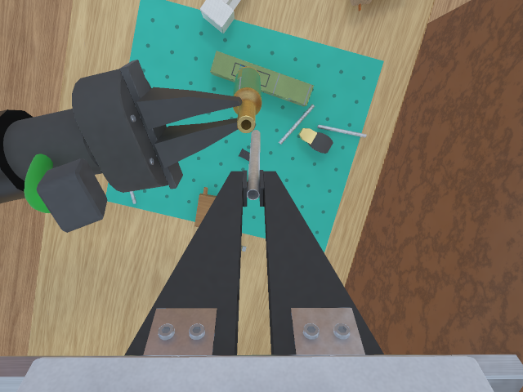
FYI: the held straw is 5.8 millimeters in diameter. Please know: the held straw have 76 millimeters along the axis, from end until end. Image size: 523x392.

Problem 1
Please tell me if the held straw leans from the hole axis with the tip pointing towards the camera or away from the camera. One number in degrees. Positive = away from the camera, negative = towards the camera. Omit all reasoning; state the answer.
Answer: +2
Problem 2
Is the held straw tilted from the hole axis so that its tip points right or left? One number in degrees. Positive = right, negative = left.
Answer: +1
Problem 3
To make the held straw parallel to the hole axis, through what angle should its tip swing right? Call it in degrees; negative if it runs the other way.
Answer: -1
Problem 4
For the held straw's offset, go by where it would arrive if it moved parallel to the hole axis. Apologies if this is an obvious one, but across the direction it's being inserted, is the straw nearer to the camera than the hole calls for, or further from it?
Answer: further
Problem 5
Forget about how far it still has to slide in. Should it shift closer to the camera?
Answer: Yes
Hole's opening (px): [246, 124]
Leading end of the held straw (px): [255, 134]
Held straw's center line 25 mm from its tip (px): [255, 149]
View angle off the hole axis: 22 degrees
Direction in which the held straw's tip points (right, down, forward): [0.03, -0.51, 0.86]
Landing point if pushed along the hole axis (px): [255, 128]
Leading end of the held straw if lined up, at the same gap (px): [245, 130]
